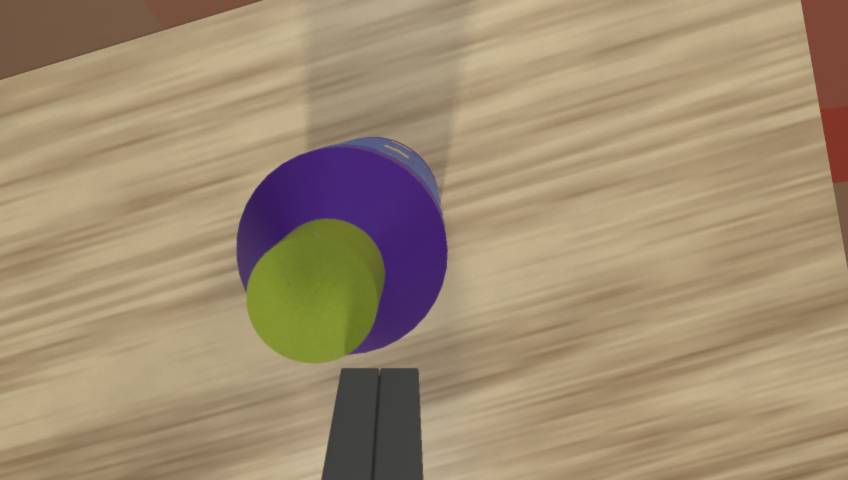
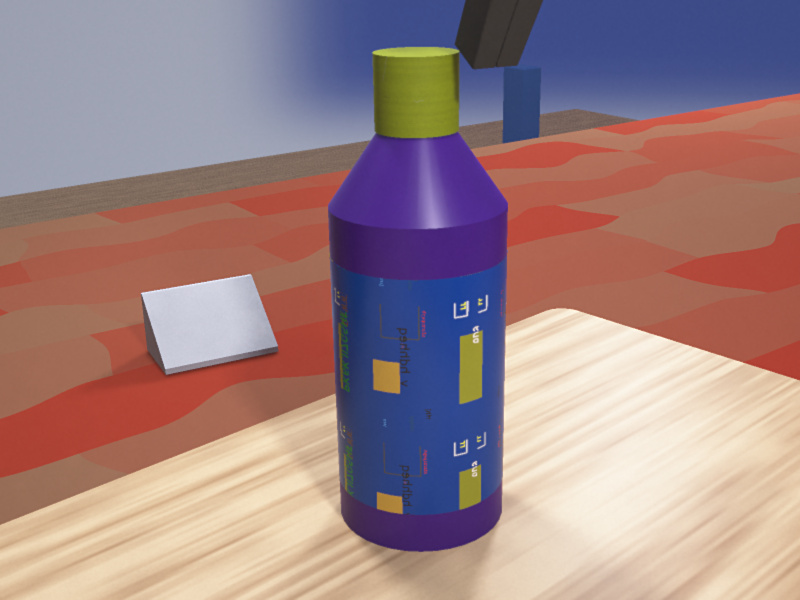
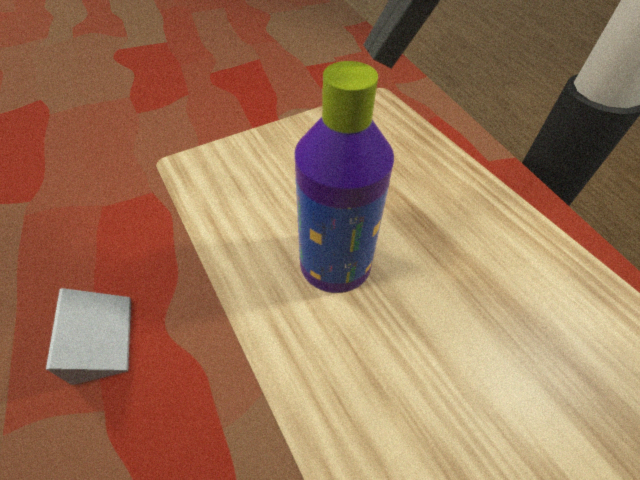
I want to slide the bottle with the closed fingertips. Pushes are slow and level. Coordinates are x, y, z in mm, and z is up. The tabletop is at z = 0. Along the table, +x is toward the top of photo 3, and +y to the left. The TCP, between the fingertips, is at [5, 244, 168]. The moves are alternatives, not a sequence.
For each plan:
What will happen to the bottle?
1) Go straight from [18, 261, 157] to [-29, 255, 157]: It starts to tip over.
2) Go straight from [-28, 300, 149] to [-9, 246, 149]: It starts to tip over.
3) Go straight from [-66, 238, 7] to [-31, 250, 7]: It slides along, and stays upright.
